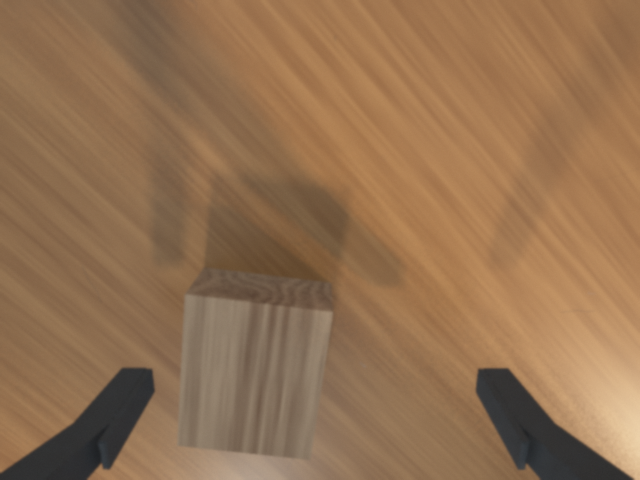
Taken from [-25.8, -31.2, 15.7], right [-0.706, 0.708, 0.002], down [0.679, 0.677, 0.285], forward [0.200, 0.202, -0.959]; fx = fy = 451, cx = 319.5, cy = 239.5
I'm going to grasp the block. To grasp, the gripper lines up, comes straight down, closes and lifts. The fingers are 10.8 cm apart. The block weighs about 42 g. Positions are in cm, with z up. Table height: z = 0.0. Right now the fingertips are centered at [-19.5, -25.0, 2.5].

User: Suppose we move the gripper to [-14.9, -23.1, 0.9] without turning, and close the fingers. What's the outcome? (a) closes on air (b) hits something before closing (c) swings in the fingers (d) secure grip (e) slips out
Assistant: a

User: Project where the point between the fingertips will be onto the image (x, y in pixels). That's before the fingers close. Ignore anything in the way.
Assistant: [269, 457]

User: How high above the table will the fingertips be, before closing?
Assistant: 0.9 cm
